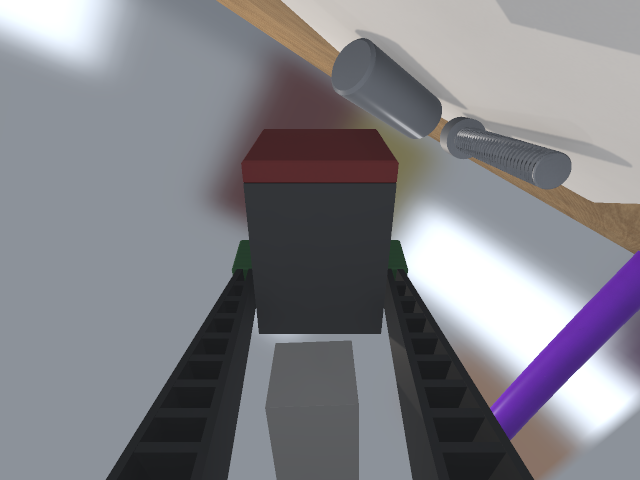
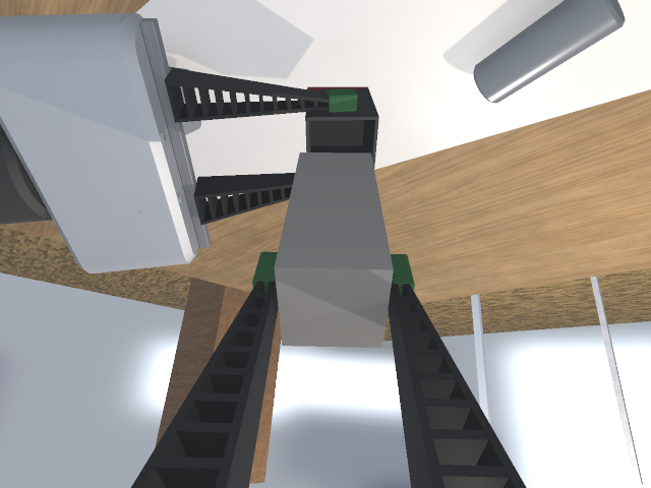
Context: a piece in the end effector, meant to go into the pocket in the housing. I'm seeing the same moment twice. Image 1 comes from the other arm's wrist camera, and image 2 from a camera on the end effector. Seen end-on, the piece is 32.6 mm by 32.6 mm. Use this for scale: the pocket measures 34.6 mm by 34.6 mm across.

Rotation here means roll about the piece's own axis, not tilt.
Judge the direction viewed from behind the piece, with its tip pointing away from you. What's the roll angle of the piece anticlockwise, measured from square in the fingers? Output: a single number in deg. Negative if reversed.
0
